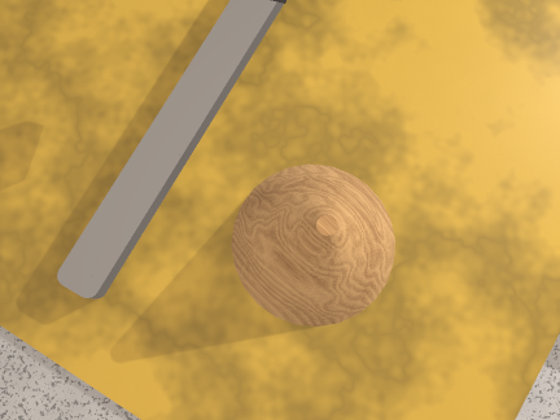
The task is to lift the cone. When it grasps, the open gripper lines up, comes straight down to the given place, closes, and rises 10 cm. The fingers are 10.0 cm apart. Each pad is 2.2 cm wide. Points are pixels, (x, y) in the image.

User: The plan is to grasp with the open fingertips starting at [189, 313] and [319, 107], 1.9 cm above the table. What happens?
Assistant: It slips out as the fingers close.
